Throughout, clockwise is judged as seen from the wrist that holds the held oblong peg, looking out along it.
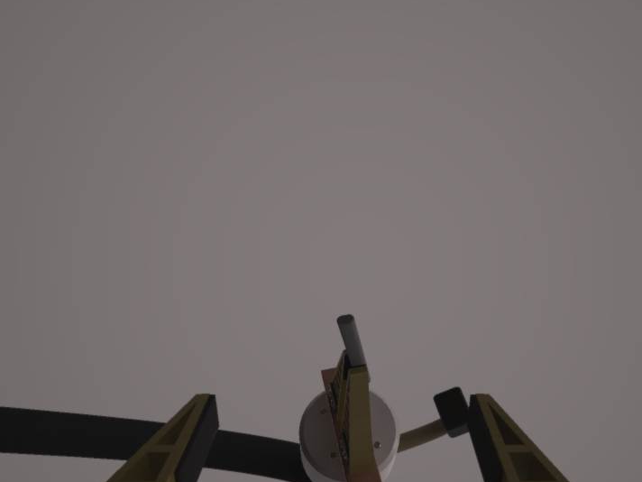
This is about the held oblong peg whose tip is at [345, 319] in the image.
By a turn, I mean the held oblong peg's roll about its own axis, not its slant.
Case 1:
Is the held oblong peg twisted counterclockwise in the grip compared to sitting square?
yes

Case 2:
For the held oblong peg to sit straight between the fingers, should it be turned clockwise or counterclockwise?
clockwise
